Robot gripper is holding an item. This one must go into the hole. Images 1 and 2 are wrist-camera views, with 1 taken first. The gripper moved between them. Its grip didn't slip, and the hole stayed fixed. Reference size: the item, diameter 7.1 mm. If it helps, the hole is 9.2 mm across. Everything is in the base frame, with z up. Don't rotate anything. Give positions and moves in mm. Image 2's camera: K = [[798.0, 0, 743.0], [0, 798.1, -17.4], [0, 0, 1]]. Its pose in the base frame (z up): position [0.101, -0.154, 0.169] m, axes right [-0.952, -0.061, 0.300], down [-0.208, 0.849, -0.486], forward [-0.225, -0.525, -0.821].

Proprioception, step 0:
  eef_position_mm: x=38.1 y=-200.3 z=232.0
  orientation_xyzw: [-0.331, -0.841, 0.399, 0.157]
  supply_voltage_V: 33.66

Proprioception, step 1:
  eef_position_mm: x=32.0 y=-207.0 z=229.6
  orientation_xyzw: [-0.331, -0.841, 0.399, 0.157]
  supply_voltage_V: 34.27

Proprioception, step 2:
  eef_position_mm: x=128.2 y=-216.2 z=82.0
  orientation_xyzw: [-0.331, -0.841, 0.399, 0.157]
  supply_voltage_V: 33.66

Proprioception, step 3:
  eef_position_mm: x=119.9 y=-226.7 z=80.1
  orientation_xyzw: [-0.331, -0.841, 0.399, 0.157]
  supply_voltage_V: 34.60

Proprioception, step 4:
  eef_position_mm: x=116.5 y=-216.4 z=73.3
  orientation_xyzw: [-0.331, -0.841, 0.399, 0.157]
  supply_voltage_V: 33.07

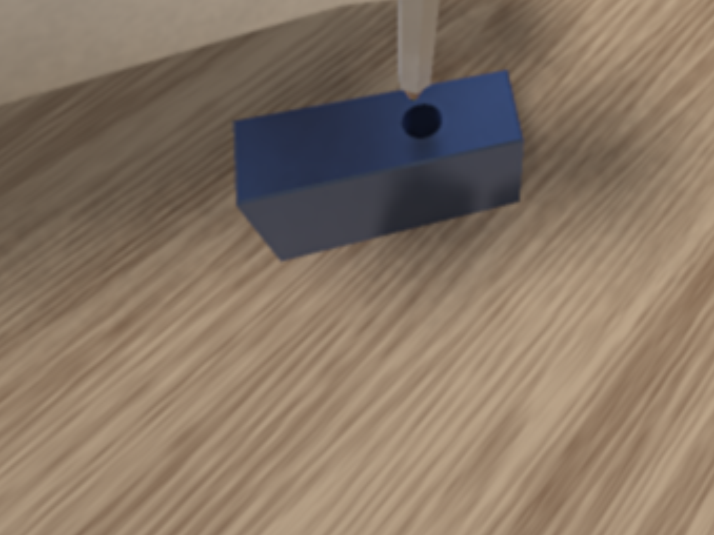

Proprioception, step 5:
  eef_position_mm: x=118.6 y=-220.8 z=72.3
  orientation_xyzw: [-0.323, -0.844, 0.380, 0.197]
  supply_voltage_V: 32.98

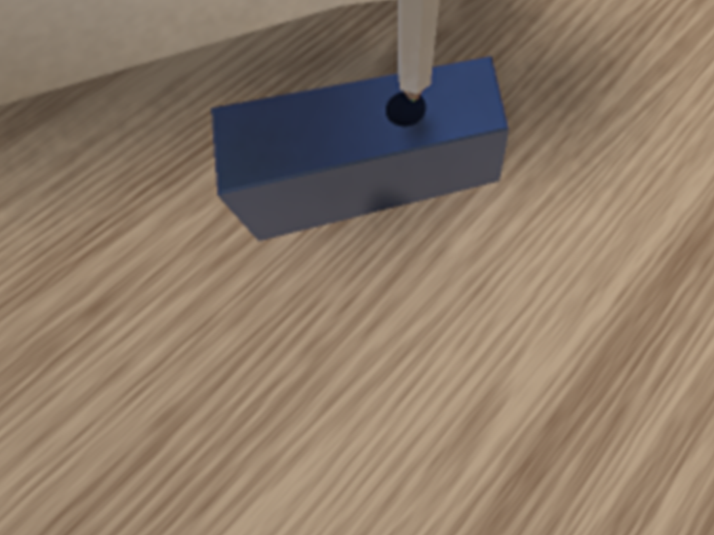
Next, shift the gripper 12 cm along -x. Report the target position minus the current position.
x=-120.0 y=0.0 z=0.0
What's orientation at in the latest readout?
[-0.323, -0.844, 0.380, 0.197]
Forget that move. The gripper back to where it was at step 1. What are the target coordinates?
x=32.0 y=-207.0 z=229.6
